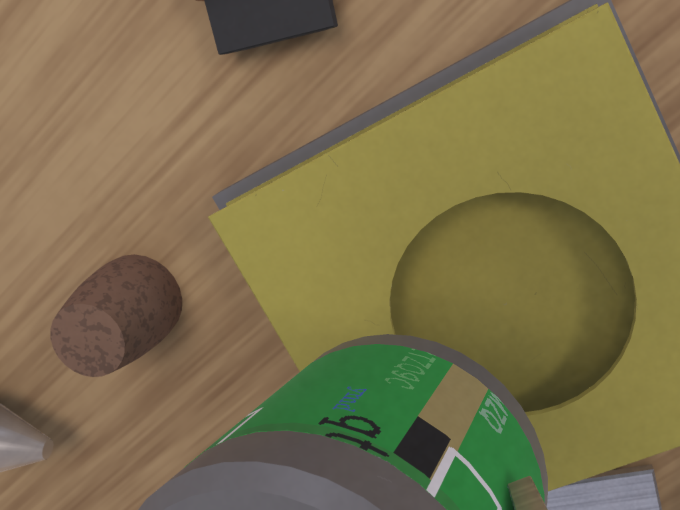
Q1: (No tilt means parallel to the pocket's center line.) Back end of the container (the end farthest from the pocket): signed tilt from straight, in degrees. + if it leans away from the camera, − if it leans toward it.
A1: -6°

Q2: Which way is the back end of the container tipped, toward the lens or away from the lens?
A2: Toward the lens

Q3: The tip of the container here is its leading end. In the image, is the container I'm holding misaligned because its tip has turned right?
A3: Yes

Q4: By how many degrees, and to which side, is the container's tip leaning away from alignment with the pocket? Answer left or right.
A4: 12 degrees, right

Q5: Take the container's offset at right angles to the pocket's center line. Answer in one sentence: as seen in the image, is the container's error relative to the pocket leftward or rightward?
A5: Its error is leftward.

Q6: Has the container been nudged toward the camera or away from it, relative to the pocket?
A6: Away from it

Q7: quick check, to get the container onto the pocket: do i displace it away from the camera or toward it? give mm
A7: toward the camera, 15 mm
